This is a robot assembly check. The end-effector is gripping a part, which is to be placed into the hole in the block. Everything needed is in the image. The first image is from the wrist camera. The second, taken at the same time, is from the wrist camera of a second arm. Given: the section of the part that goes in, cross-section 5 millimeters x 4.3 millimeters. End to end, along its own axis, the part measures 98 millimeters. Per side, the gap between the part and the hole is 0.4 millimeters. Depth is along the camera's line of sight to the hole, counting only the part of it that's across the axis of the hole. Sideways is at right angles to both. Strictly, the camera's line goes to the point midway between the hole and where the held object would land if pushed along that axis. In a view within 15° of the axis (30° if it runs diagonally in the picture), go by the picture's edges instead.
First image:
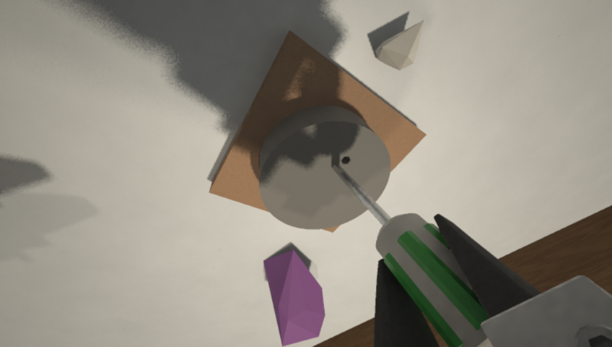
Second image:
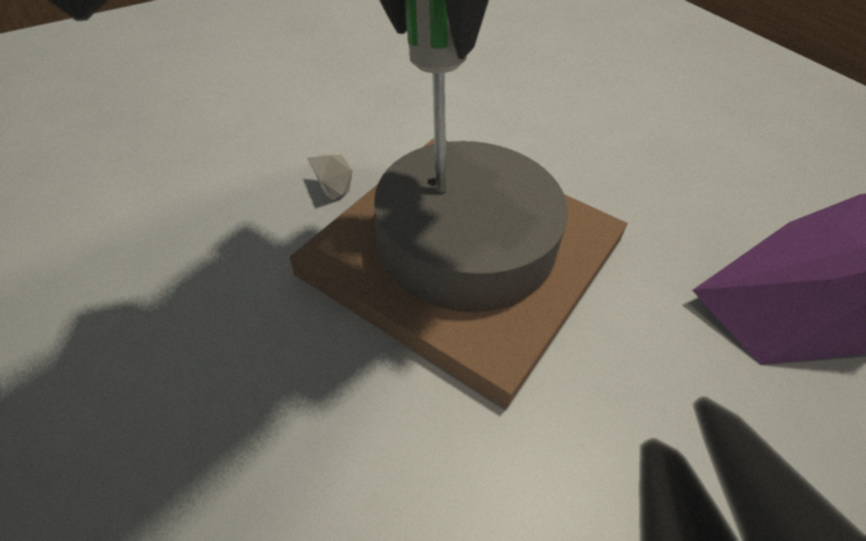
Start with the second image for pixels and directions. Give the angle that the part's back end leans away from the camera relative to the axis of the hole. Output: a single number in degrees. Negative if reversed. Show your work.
If it were straight, the part would be seen about 49° from end-on
It's seen about 59° from end-on
Its back end leans 59 - 49 = 10° away from the camera, so its tip points toward the camera
Final answer: 10
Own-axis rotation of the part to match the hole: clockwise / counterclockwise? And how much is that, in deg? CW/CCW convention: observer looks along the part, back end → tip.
Hard to tell from this view: probably between 7° clockwise and 22° counterclockwise. A closer look or another angle would help.
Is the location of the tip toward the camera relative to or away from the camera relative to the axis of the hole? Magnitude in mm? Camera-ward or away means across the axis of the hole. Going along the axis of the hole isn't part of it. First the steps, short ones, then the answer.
The second image: tip at (441, 190), hole at (432, 181)
The first image: tip at (335, 167), hole at (345, 160)
Let g be the gap along the axis, d the offset away from the second image's camera, and s the offset to the right in the second image
s ≈ 3.9 mm
In the second image it looks -3.6 mm out along the axis: 0.76 g + 0.65 d - 0.01 s = -3.6
In the first image it looks -7.2 mm across the axis (right is positive): 0.86 d - 0.52 s = -7.2
Solving: g = 0.5 mm, d = -6.0 mm
Final answer: toward, 6.0 mm
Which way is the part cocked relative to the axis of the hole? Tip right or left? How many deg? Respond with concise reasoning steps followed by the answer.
Tip at (441, 190)
50 mm back along its center line: (438, 76)
If it were straight, that would be at (448, 87)
The difference has a component of 10.0 px left
At about 2.66 px/mm, that's 10.0 / 2.66 = 3.8 mm
Its back end leans asin(3.8 / 50) = 4° that way, so its tip points right
Final answer: right, 4°
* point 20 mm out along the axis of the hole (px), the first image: (357, 180)
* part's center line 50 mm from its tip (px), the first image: (387, 222)
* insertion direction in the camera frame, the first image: [-0.17, -0.59, 0.79]
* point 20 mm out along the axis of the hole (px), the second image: (434, 144)
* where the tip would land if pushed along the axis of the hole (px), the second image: (441, 191)
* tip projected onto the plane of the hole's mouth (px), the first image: (335, 166)
